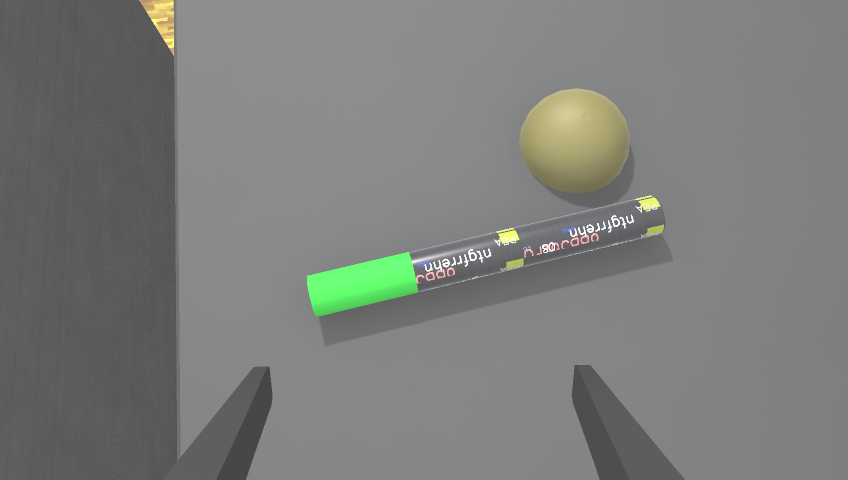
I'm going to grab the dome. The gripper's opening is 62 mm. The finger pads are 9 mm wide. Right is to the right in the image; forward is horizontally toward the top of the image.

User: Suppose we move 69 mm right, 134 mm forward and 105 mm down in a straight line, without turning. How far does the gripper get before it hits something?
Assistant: All the way
